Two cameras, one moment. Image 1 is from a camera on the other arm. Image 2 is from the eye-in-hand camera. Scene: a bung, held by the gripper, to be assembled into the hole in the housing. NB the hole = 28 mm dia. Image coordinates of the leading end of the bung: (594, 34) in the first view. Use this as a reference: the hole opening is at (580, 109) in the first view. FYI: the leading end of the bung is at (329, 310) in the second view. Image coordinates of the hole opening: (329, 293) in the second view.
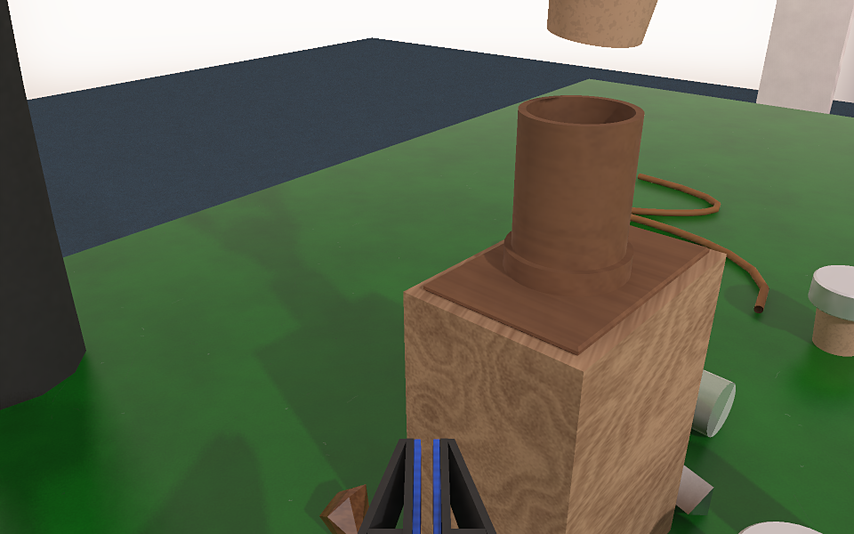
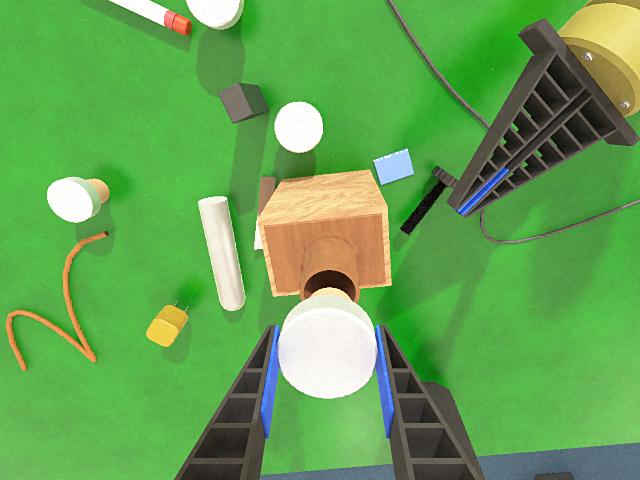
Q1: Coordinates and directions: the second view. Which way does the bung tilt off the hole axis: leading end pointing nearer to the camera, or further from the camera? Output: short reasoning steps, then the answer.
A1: Leading end at (329, 310)
30 mm back along its center line: (327, 344)
If it were straight, that would be at (328, 353)
The difference has a component of 8.7 px nearer to the camera
At about 2.01 px/mm, that's 8.7 / 2.01 = 4.3 mm
Its back end leans asin(4.3 / 30) = 8° that way, so its leading end points further from the camera
So: Further

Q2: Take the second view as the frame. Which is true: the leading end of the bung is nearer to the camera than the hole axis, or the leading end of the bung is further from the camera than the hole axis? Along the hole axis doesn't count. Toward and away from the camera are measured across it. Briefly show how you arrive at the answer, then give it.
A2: The second view: leading end at (329, 310), hole at (329, 293)
The first view: leading end at (594, 34), hole at (580, 109)
Let g be the gap along the axis, d the offset away from the second view's camera, and s the offset to the right in the second view
s ≈ 0.2 mm
In the second view it looks 8.1 mm out along the axis: 0.52 g + 0.85 d = 8.1
In the first view it looks 18.1 mm out along the axis: 0.97 g + 0.15 d - 0.19 s = 18.1
Solving: g = 19.0 mm, d = -2.1 mm
So: Nearer

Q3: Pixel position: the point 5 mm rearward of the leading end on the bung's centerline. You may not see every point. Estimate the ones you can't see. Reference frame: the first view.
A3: (598, 13)

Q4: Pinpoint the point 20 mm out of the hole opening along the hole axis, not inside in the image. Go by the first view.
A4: (587, 28)

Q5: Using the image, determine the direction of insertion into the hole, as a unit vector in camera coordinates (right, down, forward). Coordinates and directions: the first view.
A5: [0.01, 0.89, 0.45]

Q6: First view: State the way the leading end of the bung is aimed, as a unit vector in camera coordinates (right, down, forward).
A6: [-0.10, 0.84, 0.53]

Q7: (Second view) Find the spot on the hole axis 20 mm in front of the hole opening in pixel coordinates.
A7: (329, 315)

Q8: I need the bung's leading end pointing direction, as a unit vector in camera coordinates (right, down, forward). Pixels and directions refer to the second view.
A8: [0.03, -0.25, 0.97]

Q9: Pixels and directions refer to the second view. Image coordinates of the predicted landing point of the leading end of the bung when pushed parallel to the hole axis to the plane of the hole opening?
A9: (330, 289)

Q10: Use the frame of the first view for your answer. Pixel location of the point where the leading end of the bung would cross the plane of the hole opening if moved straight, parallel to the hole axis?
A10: (586, 111)

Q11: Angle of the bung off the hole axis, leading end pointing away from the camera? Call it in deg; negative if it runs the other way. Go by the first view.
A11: 4

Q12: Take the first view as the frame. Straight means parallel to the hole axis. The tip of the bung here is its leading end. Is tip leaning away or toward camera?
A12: away

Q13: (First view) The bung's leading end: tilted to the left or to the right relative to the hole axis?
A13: Left

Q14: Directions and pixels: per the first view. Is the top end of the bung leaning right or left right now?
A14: Right

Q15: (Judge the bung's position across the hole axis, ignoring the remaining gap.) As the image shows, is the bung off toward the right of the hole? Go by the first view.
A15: Yes
